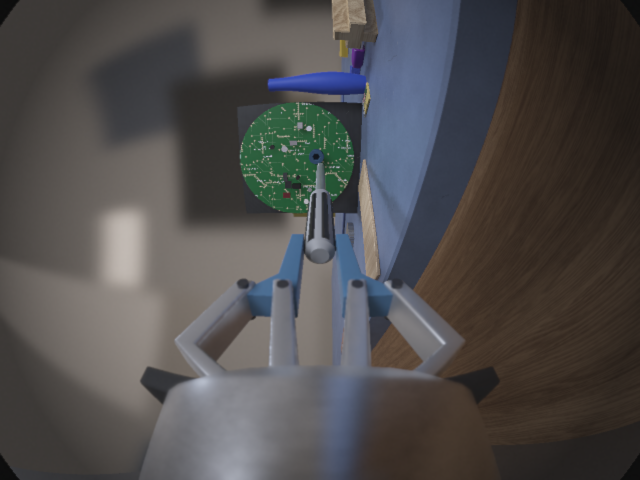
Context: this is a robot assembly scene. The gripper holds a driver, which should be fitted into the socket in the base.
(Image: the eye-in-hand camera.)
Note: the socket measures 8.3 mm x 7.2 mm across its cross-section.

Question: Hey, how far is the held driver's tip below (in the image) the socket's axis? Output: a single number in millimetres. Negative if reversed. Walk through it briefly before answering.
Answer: Tip at (320,165), socket at (316,157)
Gap along the axis ≈ 27.5 mm
Pushed straight in, it lands at (321,161)
Its miss has a component of 4.4 px down in the image
Scale that way ≈ 0.82 px/mm
Offset = 4.4 / 0.82 = 5.4 mm
Final answer: 5.4

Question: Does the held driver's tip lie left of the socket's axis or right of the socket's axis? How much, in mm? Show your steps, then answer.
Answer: Tip at (320,165), socket at (316,157)
Gap along the axis ≈ 27.5 mm
Pushed straight in, it lands at (321,161)
Its miss has a component of 4.7 px right
Scale that way ≈ 0.85 px/mm
Offset = 4.7 / 0.85 = 5.5 mm
Final answer: 5.5 mm right

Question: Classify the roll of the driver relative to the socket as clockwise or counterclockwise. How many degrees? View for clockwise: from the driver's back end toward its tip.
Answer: Can't tell exactly from this view: somewhere between 25° clockwise and 11° counterclockwise. A closer look or another angle would help.

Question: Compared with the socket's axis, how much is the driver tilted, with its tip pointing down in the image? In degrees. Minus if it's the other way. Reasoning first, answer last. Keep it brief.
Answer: Tip at (320,165)
50 mm back along its center line: (320,181)
If it were straight, that would be at (320,176)
The difference has a component of 5.2 px down in the image
At about 1.09 px/mm, that's 5.2 / 1.09 = 4.8 mm
Its back end leans asin(4.8 / 50) = 6° that way, so its tip points up in the image
Final answer: -6

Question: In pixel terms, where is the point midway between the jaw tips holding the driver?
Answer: (319,243)

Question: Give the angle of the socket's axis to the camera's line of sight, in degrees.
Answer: 9

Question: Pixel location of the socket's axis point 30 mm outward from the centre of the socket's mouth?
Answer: (315,161)

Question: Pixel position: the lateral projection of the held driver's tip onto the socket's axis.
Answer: (315,161)
